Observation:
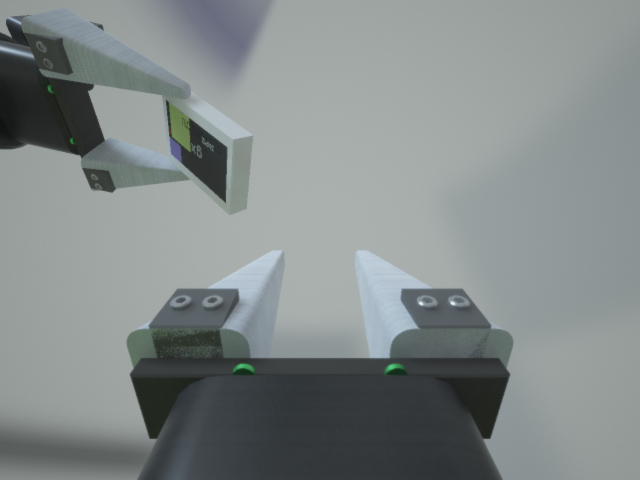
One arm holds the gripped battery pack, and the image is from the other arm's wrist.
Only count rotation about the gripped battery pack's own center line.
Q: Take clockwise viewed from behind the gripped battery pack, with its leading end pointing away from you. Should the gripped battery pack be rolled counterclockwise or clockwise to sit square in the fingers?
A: clockwise

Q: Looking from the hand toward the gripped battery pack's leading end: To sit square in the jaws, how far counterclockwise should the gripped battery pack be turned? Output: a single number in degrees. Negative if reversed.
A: -5

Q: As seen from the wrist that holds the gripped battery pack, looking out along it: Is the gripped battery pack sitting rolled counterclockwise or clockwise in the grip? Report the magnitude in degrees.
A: counterclockwise, 5°

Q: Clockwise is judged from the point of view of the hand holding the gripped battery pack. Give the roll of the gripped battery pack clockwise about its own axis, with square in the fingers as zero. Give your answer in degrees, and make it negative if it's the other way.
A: -5
